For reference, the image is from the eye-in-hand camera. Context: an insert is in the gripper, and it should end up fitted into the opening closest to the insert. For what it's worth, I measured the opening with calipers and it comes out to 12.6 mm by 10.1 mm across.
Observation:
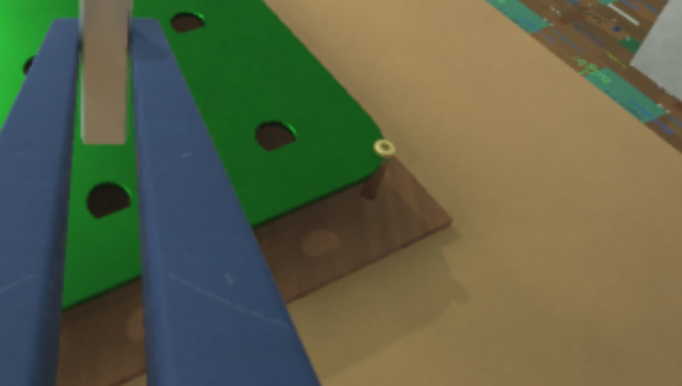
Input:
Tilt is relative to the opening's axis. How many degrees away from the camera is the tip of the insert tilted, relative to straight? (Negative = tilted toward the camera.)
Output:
-5°

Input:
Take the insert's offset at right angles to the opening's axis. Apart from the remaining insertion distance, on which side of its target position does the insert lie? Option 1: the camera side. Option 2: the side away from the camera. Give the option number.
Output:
1

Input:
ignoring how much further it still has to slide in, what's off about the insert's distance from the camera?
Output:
it's too close

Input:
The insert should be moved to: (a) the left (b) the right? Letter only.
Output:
b

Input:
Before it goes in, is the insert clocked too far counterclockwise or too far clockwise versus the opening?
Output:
clockwise

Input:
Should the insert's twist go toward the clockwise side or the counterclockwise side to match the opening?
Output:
counterclockwise

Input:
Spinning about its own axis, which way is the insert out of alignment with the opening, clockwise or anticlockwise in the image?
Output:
It's out clockwise.
